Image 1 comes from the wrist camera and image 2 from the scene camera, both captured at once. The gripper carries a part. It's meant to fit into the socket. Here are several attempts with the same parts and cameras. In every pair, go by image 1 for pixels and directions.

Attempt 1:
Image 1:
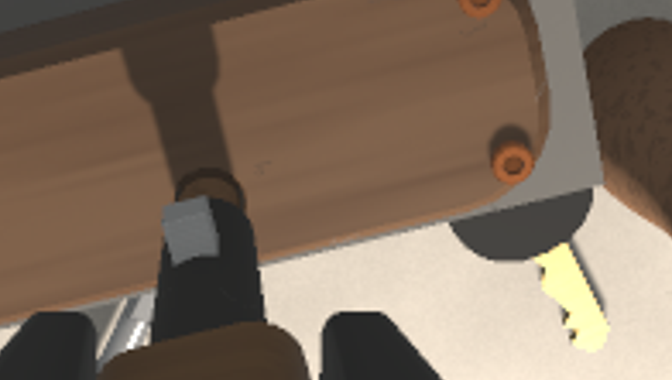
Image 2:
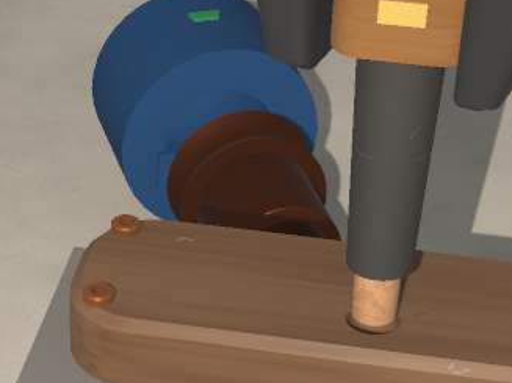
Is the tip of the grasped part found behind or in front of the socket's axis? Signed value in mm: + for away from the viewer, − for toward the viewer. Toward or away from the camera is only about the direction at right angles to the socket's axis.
0

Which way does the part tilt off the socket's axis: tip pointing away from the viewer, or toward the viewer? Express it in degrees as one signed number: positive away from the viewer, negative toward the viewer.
0
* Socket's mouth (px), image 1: (209, 202)
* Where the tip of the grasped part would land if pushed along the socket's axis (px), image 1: (209, 202)

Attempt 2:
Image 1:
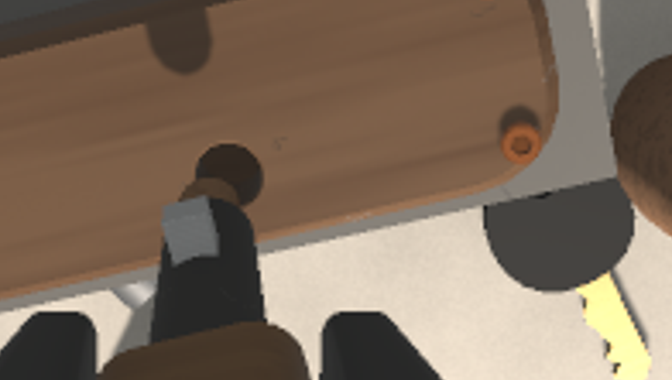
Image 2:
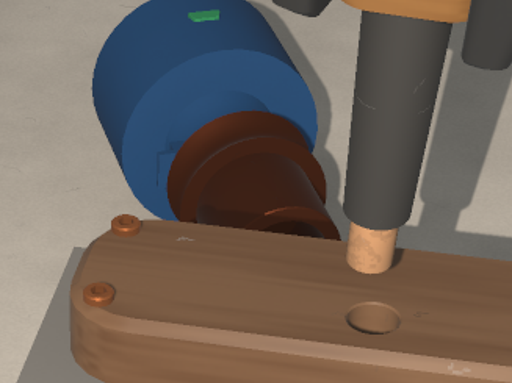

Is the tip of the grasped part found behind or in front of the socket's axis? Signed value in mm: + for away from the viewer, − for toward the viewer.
0

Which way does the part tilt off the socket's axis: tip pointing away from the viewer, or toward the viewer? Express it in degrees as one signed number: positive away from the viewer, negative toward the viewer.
-3
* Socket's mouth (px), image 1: (228, 176)
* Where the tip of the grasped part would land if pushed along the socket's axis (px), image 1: (214, 176)

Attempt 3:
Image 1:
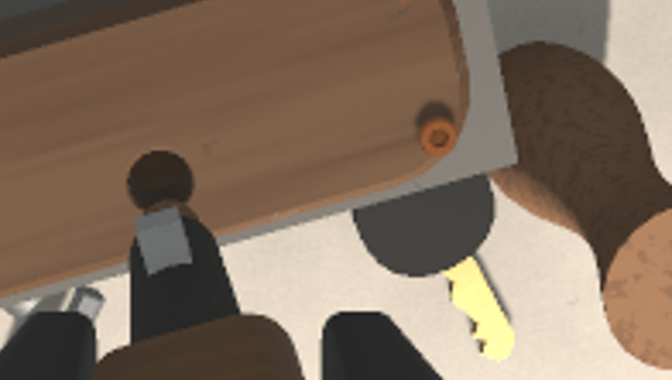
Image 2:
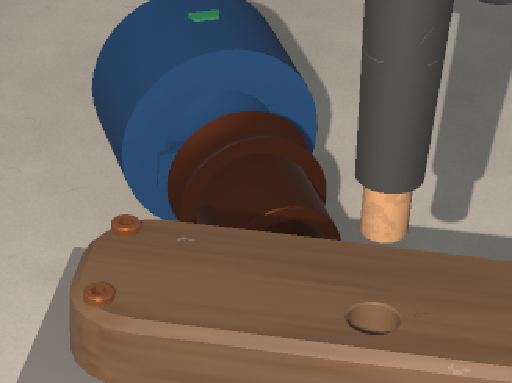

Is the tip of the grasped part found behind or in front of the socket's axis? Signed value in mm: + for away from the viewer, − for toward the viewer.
0

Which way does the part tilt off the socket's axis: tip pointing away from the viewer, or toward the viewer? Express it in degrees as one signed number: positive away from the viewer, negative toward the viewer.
0
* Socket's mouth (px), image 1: (160, 182)
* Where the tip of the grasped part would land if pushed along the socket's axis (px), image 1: (161, 183)

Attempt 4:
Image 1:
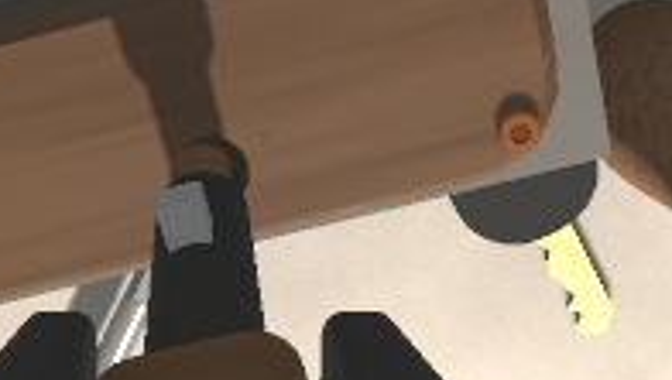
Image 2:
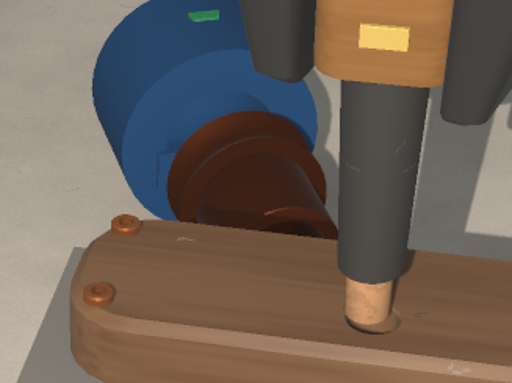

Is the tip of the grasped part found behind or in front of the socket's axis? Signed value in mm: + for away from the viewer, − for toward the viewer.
0

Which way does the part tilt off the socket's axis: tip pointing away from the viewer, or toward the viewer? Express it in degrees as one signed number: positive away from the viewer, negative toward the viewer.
-6
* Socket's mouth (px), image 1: (212, 171)
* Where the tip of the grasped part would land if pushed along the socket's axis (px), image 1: (201, 168)

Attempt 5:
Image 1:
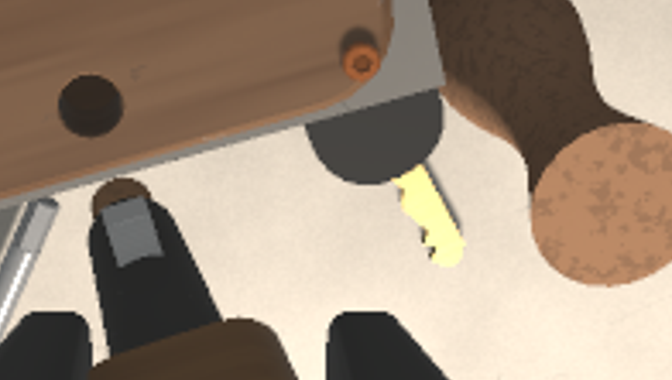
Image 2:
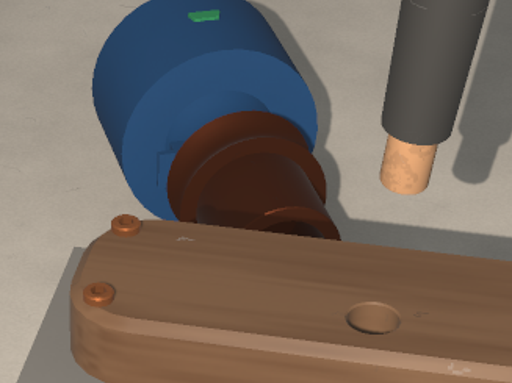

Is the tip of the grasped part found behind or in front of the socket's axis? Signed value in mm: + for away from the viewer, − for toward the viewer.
2

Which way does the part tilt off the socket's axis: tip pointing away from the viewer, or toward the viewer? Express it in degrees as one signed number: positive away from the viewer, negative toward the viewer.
0
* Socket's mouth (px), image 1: (90, 105)
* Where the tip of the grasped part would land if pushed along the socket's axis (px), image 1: (114, 121)
